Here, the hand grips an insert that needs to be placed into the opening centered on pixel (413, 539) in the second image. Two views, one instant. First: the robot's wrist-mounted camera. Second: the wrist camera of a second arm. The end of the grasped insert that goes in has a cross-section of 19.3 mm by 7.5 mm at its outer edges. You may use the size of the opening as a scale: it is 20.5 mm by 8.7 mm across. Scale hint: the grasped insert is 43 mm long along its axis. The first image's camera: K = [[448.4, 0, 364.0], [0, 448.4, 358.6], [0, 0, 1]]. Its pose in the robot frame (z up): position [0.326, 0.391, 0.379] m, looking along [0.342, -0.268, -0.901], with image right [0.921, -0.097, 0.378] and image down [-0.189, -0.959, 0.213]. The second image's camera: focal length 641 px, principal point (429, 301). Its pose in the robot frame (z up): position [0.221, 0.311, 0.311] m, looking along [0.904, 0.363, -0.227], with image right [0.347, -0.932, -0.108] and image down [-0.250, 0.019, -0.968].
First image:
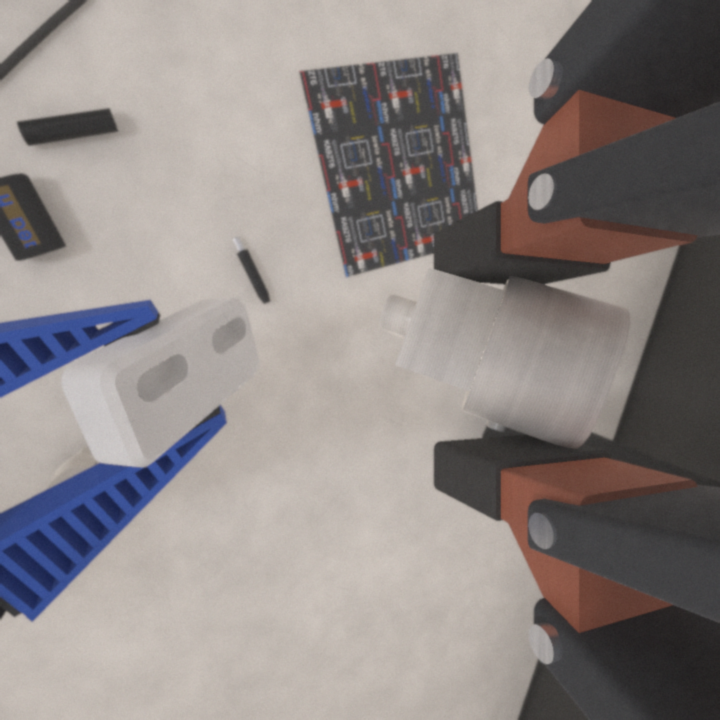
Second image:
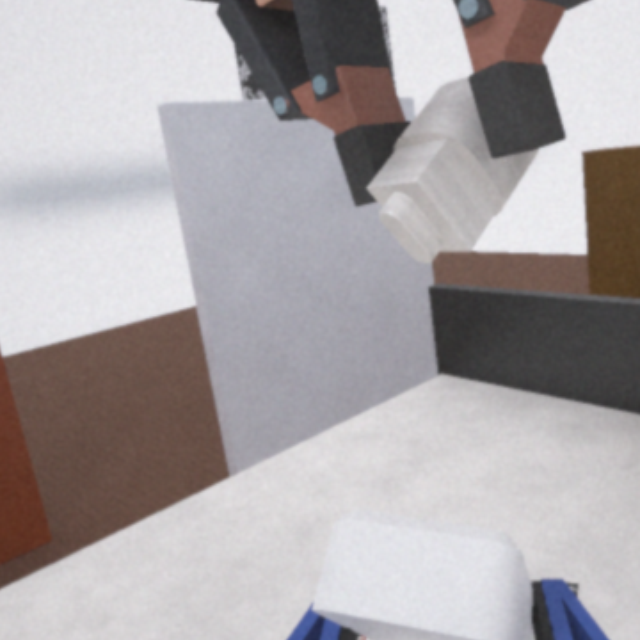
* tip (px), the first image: (389, 314)
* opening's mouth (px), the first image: (165, 377)
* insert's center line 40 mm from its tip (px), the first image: (574, 374)
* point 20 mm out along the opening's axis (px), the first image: (222, 378)
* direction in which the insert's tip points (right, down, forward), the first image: [-0.92, -0.32, 0.21]
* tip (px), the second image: (405, 238)
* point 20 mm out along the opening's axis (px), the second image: (433, 437)
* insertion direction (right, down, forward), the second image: [-0.19, 0.83, -0.53]
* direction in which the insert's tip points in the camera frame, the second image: [-0.50, 0.77, -0.38]
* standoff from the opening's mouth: 70 mm
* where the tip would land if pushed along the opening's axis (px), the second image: (328, 524)
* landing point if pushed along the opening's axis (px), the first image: (144, 323)

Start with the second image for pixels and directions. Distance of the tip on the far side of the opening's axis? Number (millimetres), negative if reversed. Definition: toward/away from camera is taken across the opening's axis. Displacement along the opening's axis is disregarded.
+5

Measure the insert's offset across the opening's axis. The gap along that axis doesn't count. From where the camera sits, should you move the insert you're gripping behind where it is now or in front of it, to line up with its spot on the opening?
In front

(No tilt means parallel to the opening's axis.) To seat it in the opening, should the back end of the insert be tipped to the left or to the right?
left

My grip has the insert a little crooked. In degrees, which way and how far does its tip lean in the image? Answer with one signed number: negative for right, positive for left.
19°

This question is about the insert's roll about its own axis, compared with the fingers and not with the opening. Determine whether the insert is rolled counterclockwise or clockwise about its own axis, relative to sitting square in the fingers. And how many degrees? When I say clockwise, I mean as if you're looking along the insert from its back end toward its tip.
clockwise, 2 degrees

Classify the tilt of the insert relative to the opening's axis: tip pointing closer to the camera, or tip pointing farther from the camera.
farther

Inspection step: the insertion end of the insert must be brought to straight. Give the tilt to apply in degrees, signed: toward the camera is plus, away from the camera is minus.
8°

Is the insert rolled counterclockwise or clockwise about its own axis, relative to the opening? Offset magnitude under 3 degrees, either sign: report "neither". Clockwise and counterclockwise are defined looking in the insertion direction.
clockwise

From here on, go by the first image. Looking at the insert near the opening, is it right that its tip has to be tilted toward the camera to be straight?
No

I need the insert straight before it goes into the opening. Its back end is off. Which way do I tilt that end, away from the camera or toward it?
Toward the camera.
